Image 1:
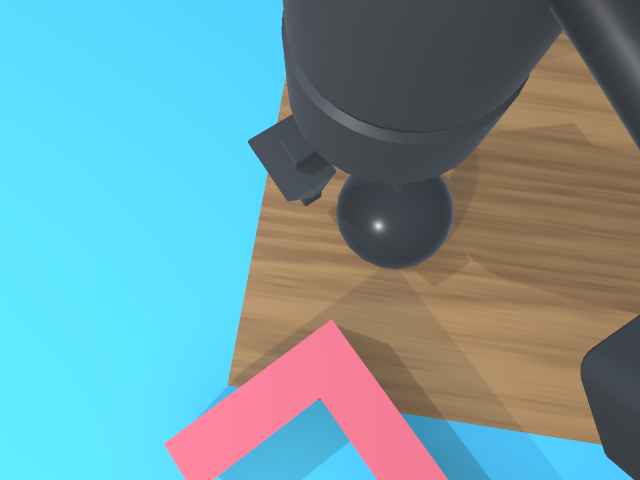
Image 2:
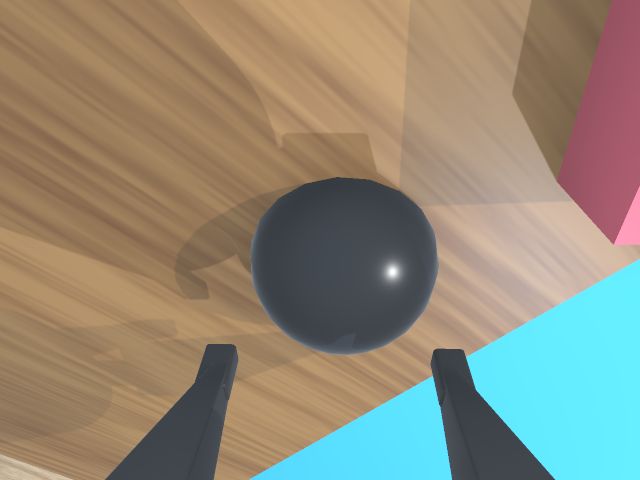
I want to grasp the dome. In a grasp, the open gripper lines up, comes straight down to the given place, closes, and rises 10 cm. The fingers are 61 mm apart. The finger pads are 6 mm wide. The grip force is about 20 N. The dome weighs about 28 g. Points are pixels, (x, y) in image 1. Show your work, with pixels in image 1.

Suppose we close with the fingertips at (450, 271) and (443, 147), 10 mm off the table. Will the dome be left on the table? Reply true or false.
Way in: clear.
The fingers overlap it by 9 mm from their tips.
They meet a corner or a slope.
That's too steep for friction to hold.
Answer: true
